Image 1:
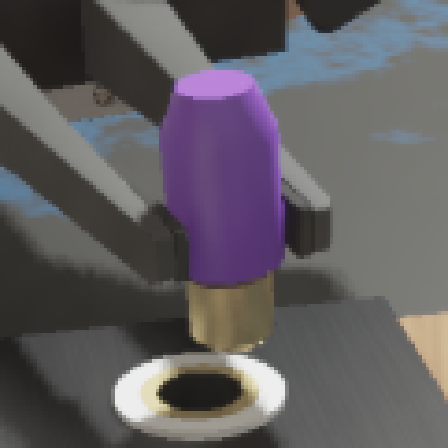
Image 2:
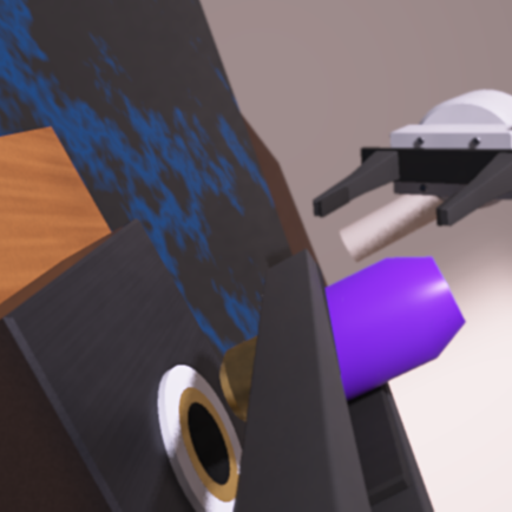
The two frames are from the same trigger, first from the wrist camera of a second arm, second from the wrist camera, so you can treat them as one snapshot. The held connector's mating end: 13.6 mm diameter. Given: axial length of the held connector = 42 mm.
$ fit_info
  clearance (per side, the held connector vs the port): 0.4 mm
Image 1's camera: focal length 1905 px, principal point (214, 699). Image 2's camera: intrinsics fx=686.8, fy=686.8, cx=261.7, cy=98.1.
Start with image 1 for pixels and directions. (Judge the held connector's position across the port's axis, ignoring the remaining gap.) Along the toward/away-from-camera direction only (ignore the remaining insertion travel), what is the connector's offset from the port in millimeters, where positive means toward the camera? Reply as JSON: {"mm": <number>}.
{"mm": -1.1}

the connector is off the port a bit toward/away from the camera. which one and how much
away, 1.1 mm

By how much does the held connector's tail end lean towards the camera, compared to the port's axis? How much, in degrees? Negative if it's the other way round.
1

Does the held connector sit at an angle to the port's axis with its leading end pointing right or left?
right
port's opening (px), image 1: (199, 391)
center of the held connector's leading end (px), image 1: (233, 339)
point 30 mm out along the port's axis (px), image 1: (192, 215)
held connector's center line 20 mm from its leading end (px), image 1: (225, 222)
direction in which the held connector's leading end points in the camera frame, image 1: [0.07, 0.80, 0.60]
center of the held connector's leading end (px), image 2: (232, 392)
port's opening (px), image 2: (209, 442)
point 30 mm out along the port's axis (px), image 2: (357, 365)
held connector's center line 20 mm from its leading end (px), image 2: (334, 343)
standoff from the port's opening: 8.4 mm
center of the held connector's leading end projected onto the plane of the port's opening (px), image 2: (192, 413)
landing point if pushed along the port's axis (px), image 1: (235, 386)
